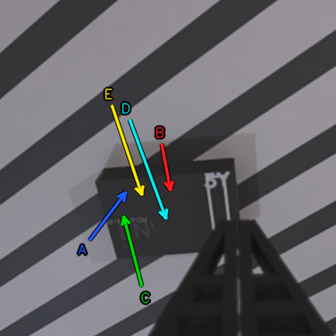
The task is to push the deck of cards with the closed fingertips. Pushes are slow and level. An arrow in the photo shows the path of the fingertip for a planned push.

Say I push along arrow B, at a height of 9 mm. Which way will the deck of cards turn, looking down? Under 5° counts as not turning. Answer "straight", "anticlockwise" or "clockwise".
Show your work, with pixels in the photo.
The push goes from (161, 144) to (170, 189).
In the photo, it goes mostly down.
The center of mass is at (174, 209).
The push's line passes through the center of mass.
Pushing down, through the center of mass, slides it with almost no turn.
Answer: straight
